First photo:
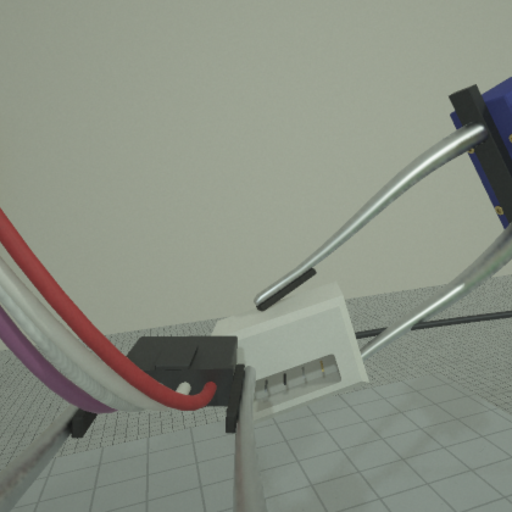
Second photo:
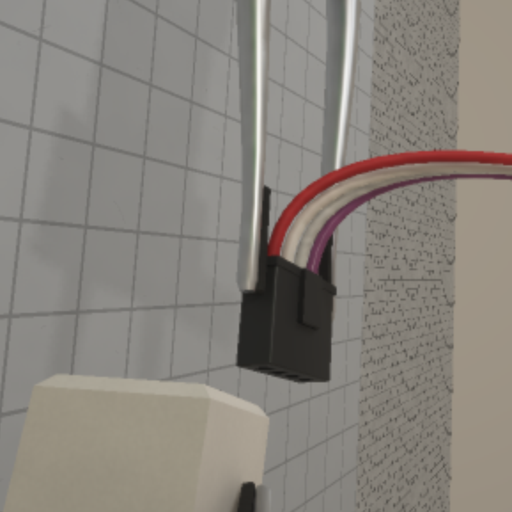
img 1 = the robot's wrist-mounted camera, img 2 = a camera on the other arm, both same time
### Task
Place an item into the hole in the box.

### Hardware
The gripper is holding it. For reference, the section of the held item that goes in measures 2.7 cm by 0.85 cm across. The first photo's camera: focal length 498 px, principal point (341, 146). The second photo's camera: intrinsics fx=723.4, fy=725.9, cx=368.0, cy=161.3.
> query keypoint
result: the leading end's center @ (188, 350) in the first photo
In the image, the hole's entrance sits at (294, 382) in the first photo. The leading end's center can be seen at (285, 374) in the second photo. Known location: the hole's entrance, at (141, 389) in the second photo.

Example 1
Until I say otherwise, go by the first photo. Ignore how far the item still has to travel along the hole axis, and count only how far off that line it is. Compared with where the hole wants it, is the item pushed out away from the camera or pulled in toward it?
Pulled in
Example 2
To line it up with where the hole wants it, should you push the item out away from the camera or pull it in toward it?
Push out
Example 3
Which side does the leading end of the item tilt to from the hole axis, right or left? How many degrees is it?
1 degree left
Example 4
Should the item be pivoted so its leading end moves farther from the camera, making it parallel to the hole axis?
yes
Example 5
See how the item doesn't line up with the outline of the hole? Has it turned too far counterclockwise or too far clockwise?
clockwise
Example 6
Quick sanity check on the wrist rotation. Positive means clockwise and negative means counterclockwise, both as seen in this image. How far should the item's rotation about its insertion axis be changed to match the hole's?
-19°
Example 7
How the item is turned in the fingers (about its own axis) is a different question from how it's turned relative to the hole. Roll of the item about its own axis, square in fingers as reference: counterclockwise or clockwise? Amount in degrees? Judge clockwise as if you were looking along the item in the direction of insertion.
0 degrees
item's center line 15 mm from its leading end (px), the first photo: (177, 375)
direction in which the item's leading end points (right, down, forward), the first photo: [-0.12, 0.00, 0.99]
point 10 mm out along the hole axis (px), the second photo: (151, 334)
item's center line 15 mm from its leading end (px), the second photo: (290, 304)
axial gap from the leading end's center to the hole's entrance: 7.1 mm
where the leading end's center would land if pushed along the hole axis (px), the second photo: (281, 409)
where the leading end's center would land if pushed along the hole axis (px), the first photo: (193, 342)
